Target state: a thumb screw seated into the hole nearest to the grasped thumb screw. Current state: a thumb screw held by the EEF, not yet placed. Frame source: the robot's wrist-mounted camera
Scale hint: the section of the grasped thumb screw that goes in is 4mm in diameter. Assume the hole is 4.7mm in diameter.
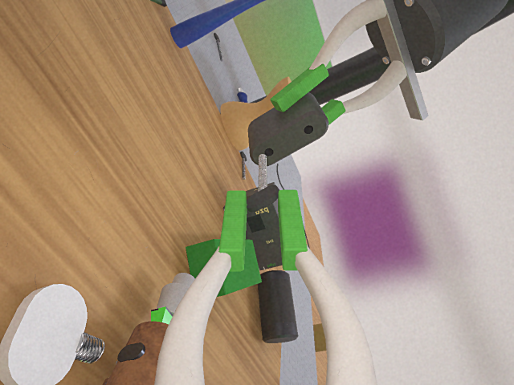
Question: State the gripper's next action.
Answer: Tilt the thumb screw's back end 3.1° to the right and 5.2° away from the viewer, pivoting on its tip. Move the thumb screw 4 mm to the right. Then slide it straight in.
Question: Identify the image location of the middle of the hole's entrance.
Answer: (269, 152)
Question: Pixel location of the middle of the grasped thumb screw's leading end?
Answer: (262, 157)
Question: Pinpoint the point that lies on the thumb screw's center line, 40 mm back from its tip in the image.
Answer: (262, 199)
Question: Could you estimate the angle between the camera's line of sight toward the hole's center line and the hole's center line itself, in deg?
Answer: 28.8°
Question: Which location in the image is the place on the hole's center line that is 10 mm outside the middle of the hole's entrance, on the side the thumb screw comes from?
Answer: (270, 161)
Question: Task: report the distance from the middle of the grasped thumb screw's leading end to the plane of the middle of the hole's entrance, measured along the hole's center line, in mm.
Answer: 5 mm
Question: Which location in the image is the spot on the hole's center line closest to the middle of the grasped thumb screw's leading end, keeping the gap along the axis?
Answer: (269, 156)
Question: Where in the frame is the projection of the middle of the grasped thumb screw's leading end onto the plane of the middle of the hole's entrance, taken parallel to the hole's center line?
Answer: (261, 152)
